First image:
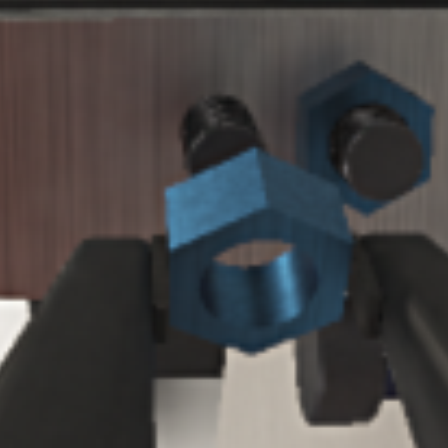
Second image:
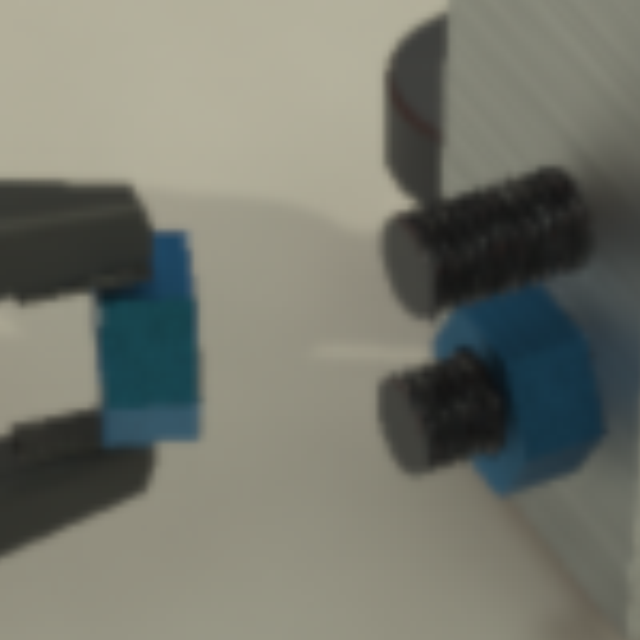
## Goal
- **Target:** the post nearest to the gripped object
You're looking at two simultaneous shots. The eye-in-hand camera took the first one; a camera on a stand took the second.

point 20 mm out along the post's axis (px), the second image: (235, 321)
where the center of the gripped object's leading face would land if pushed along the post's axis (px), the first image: (231, 166)
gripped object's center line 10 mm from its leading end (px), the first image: (259, 284)
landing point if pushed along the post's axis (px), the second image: (403, 269)
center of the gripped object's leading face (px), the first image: (249, 224)
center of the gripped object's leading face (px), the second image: (194, 335)

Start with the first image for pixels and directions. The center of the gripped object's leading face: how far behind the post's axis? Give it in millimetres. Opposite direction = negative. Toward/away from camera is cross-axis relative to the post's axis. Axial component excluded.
0.3

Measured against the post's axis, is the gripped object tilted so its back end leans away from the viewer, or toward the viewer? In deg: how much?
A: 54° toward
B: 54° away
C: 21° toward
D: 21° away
D
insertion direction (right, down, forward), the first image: [0.00, -0.16, 0.99]
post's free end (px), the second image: (404, 268)
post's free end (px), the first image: (228, 165)
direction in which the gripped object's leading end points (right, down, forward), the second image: [0.99, -0.08, 0.06]
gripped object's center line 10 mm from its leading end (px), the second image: (98, 341)
